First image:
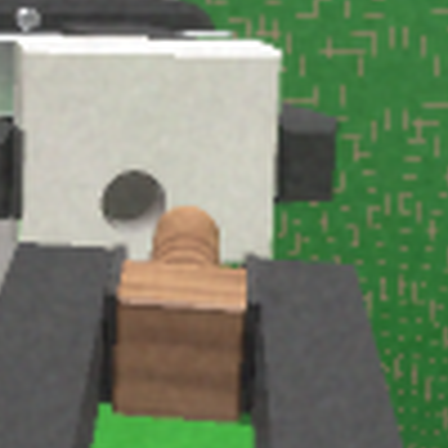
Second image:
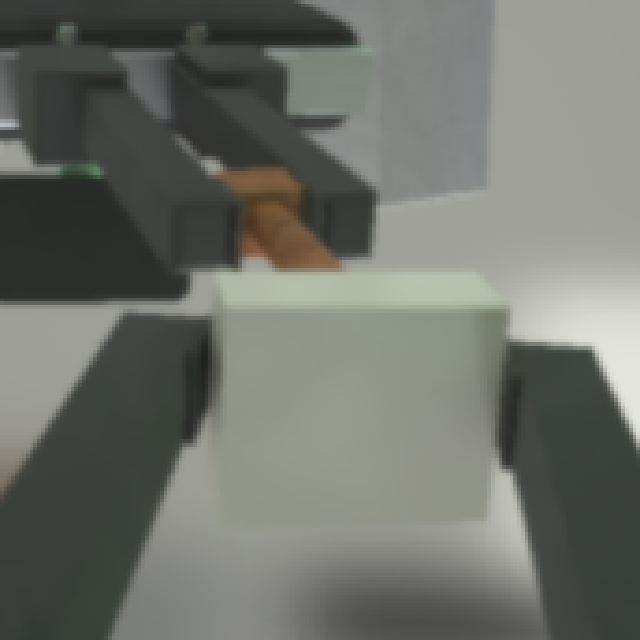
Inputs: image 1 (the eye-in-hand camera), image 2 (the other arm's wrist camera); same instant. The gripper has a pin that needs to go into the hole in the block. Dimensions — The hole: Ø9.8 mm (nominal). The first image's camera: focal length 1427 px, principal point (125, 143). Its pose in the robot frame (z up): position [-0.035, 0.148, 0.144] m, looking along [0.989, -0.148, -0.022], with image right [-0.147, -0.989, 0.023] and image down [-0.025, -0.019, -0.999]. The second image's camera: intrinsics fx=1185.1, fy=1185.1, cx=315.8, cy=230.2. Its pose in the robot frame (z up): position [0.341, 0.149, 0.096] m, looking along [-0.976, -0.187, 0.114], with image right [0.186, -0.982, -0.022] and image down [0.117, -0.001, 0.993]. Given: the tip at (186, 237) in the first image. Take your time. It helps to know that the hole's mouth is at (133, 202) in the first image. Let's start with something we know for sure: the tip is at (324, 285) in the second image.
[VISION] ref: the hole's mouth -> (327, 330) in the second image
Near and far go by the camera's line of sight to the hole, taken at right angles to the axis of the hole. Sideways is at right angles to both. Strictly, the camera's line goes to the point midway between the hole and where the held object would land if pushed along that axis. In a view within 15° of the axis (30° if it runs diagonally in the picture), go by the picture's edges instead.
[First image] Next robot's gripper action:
Swing the pin's back end 12° right and 5° up in the image, pivoting on its tip. Move the pin 3.8 mm left. Then push it straight in.
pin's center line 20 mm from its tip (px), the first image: (183, 291)
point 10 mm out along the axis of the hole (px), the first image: (144, 218)
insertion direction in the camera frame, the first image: [-0.14, -0.18, 0.97]
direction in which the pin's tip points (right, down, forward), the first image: [0.06, -0.26, 0.96]
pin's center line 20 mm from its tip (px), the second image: (283, 241)
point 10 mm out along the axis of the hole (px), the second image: (315, 308)
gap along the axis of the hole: 22.1 mm
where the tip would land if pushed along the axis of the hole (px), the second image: (352, 331)
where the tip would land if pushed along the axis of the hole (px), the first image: (159, 201)
